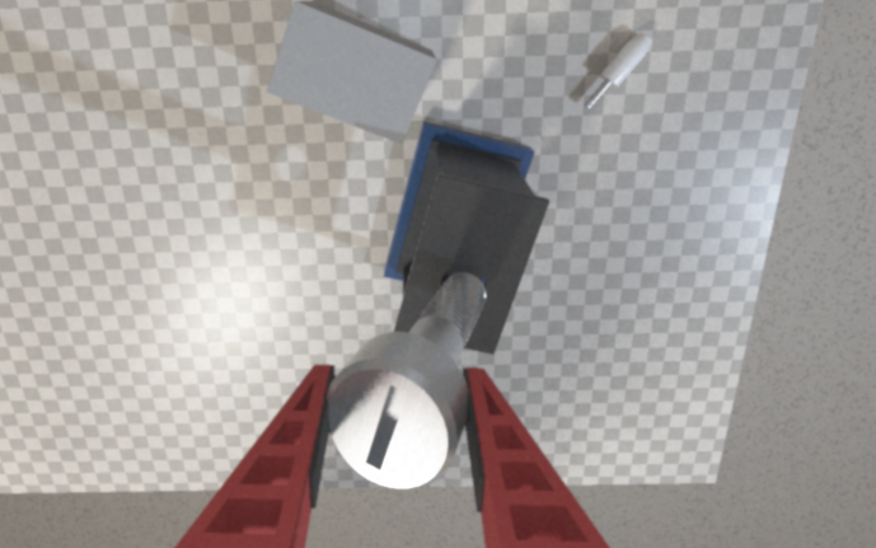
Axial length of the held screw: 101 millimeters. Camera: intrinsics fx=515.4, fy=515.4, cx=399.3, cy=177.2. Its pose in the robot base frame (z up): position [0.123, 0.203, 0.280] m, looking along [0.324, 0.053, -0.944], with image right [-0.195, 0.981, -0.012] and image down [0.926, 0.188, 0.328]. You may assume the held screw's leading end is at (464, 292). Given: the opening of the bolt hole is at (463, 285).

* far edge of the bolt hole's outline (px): (467, 304)
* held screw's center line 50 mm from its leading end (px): (435, 342)
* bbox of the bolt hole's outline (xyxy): [440, 264, 485, 304]
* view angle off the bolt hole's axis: 31°
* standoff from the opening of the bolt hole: 6.9 mm
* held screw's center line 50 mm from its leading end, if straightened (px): (479, 367)
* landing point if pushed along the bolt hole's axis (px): (463, 284)
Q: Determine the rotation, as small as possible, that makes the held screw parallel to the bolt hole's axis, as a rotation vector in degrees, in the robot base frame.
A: [-20, 6, 0]
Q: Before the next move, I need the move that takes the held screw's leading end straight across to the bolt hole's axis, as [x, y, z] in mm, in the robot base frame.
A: [0.4, 0.2, 0.0]
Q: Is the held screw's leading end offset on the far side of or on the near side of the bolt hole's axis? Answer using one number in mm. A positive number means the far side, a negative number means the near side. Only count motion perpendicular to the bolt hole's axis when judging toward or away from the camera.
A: -0.5
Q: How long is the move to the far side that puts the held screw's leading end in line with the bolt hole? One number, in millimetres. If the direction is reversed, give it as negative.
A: 0.5
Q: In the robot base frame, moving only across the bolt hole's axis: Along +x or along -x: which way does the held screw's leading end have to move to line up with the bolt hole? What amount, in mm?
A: +x, 0.4 mm
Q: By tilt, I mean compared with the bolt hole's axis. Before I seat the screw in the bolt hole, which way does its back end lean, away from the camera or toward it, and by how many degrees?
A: Toward the camera, by 13 degrees.
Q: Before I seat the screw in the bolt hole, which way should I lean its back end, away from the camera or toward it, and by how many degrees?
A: Away from the camera, by 13 degrees.
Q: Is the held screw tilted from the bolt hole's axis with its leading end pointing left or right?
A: right
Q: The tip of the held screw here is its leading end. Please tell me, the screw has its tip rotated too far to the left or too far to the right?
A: Too far to the right.
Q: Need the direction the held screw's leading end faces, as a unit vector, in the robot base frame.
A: [0.09, 0.34, -0.94]
